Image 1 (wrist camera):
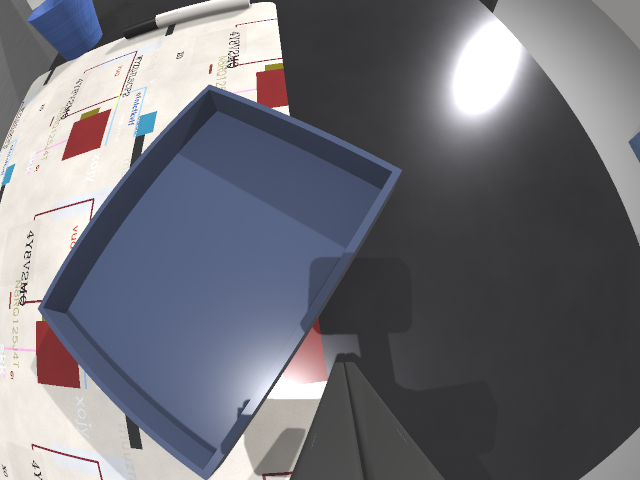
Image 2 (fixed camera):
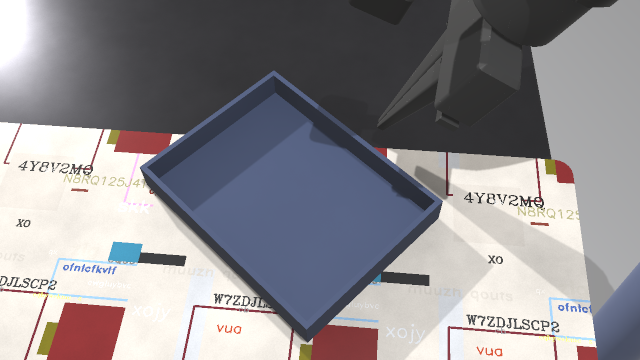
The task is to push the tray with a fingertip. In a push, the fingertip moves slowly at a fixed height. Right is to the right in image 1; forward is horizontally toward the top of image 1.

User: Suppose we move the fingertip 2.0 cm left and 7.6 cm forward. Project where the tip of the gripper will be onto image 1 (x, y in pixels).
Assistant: (300, 207)

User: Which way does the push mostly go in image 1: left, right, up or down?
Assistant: up

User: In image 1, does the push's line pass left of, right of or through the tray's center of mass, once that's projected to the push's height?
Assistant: Right of it

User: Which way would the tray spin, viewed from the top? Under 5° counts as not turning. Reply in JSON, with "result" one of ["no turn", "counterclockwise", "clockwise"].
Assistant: {"result": "counterclockwise"}

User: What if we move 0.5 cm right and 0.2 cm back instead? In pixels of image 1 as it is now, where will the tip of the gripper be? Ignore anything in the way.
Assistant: (356, 371)

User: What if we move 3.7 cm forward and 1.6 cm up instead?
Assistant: (345, 275)

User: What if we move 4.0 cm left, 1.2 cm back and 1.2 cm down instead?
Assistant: (258, 388)

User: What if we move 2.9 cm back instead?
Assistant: (343, 431)

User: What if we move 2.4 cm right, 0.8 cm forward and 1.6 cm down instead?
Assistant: (389, 346)
